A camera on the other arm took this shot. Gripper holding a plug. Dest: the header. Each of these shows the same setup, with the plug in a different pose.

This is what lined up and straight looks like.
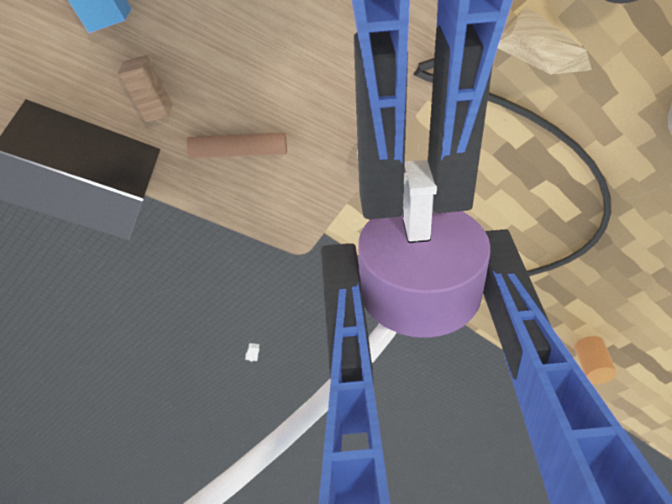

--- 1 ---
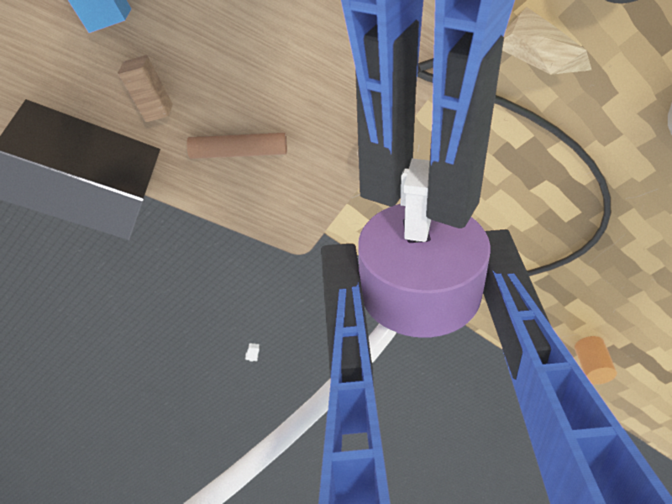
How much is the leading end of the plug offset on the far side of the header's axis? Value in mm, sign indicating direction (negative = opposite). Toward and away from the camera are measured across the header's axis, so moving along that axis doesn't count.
-1.4
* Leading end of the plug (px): (417, 229)

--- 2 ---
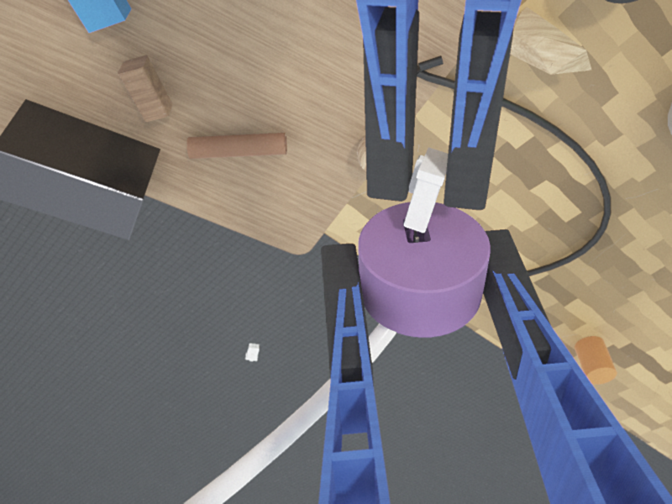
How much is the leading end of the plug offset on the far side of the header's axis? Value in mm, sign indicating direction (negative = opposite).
-0.2
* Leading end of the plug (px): (417, 220)

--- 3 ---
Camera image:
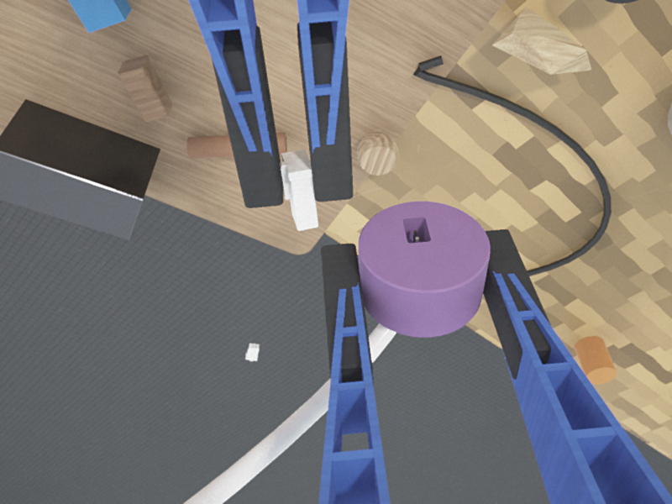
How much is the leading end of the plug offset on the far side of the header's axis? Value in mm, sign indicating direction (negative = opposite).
4.2
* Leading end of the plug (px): (305, 220)

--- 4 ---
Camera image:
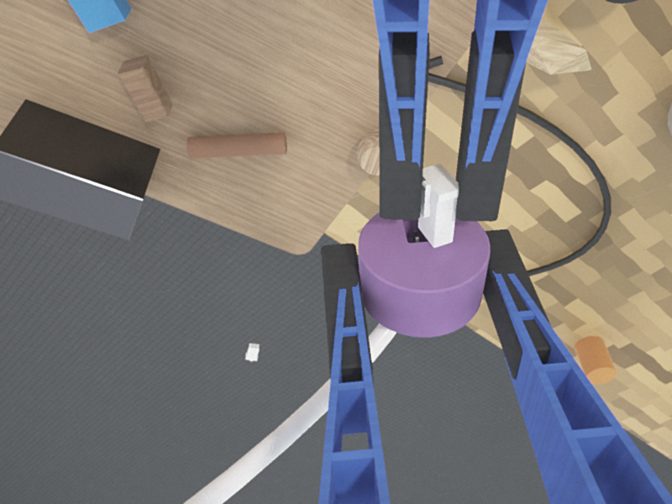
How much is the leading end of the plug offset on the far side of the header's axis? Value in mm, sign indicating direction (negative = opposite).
-1.4
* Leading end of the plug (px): (435, 234)

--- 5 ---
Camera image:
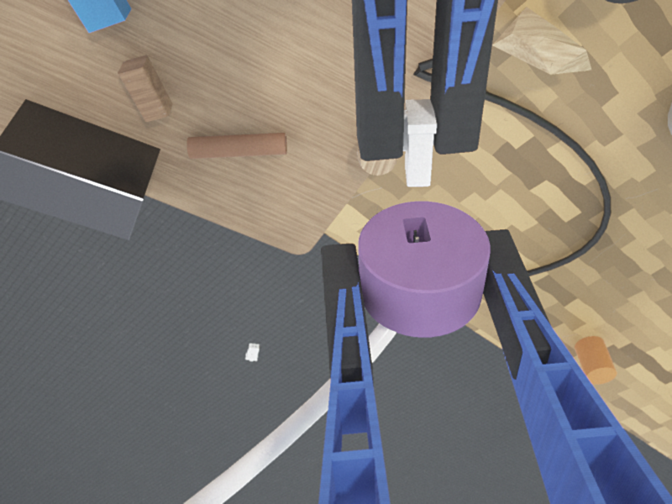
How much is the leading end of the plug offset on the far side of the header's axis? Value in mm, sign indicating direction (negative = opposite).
3.0
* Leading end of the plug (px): (417, 175)

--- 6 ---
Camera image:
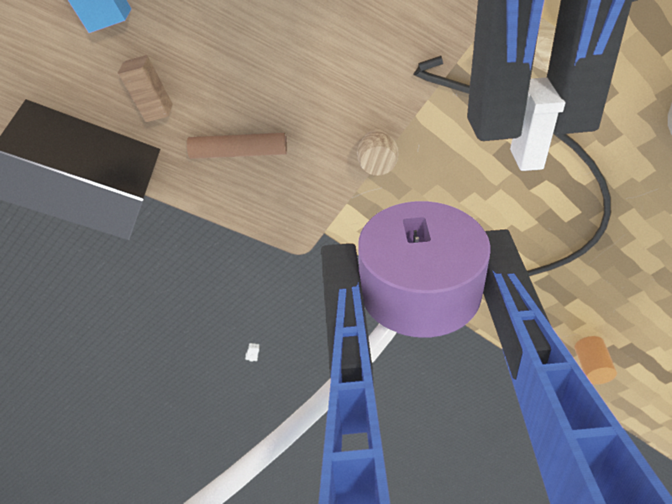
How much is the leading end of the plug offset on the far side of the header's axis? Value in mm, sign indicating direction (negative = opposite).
6.6
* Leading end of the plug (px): (526, 159)

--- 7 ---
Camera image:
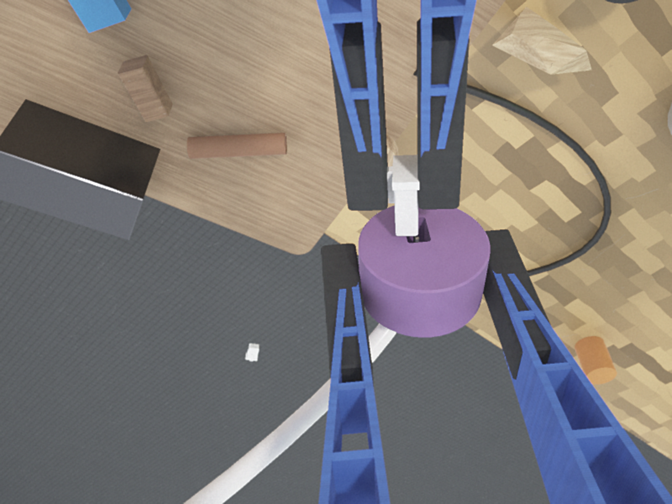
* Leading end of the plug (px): (406, 224)
